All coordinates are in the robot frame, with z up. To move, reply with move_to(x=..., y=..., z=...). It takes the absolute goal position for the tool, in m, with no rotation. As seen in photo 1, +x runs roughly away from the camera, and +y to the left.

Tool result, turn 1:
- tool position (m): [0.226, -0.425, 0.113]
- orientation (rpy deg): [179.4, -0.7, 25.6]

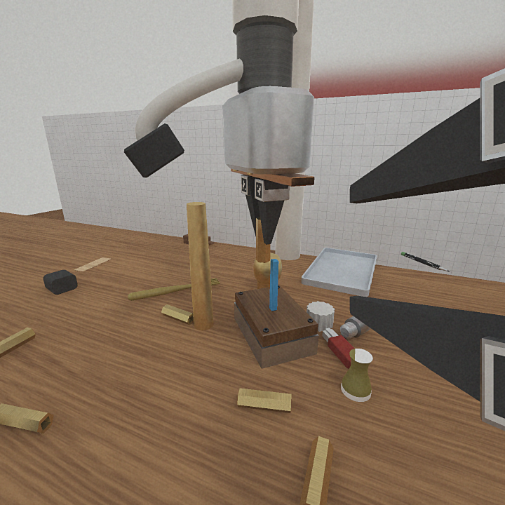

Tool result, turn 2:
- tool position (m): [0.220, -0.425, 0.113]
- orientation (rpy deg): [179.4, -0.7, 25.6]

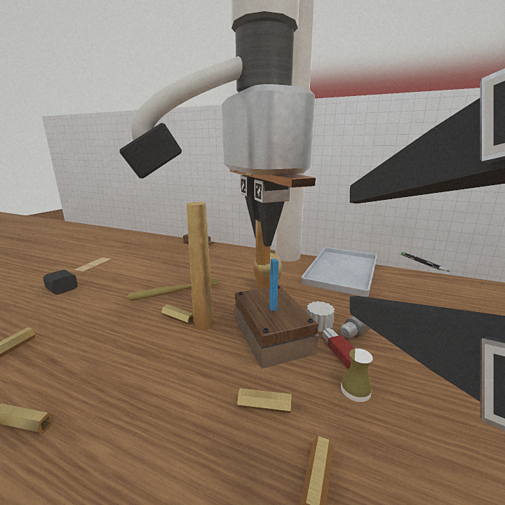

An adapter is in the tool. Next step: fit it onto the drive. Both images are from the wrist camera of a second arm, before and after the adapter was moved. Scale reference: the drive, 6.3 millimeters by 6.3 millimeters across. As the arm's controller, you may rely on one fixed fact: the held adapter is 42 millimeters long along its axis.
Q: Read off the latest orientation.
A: [179.4, -0.7, 25.6]
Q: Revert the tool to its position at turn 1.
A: move_to(x=0.226, y=-0.425, z=0.113)
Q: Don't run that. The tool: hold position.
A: move_to(x=0.220, y=-0.425, z=0.113)
